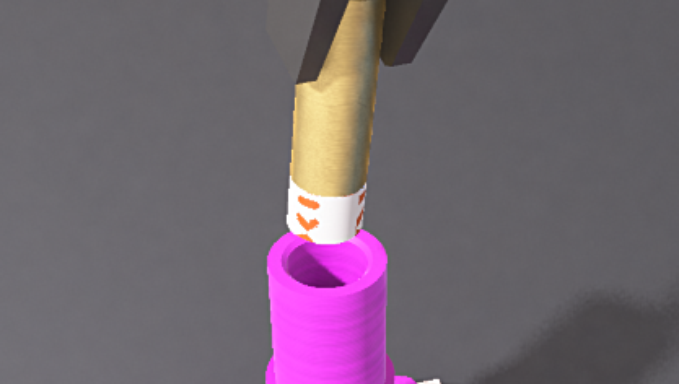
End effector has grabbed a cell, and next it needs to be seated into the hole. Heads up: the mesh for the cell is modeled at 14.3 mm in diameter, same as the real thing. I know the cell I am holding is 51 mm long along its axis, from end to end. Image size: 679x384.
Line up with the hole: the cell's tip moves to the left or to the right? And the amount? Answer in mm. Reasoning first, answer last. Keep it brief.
Tip at [324, 224], hole at [326, 259]
Gap along the axis ≈ 17.3 mm
Pushed straight in, it lands at [326, 292]
Its miss has a component of 1.2 px to the left
Scale that way ≈ 4.93 px/mm
Offset = 1.2 / 4.93 = 0.2 mm
=> Right, 0.2 mm

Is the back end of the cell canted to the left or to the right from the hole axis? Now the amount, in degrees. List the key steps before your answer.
Tip at [324, 224]
30 mm back along its center line: [336, 86]
If it were straight, that would be at [320, 89]
The difference has a component of 15.7 px to the right
At about 5.66 px/mm, that's 15.7 / 5.66 = 2.8 mm
Its back end leans asin(2.8 / 30) = 5° that way, so its tip points to the left
=> Right, 5°

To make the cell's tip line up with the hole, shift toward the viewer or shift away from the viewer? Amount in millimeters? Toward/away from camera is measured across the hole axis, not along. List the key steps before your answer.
Tip at [324, 224], hole at [326, 259]
Gap along the axis ≈ 17.3 mm
Pushed straight in, it lands at [326, 292]
Its miss has a component of 33.8 px toward the viewer
Scale that way ≈ 3.1 px/mm
Offset = 33.8 / 3.1 = 10.9 mm
=> Away, 10.9 mm

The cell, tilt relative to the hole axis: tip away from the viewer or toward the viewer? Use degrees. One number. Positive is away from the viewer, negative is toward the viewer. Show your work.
Tip at [324, 224]
30 mm back along its center line: [336, 86]
If it were straight, that would be at [320, 89]
The difference has a component of 3.3 px away from the viewer
At about 2.91 px/mm, that's 3.3 / 2.91 = 1.1 mm
Its back end leans asin(1.1 / 30) = 2° that way, so its tip points toward the viewer
=> -2

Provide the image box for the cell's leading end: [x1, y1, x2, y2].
[287, 203, 361, 245]

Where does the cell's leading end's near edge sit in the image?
[325, 245]

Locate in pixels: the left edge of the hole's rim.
[285, 260]

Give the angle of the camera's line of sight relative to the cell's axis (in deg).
55°

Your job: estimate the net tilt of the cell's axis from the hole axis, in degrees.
6°
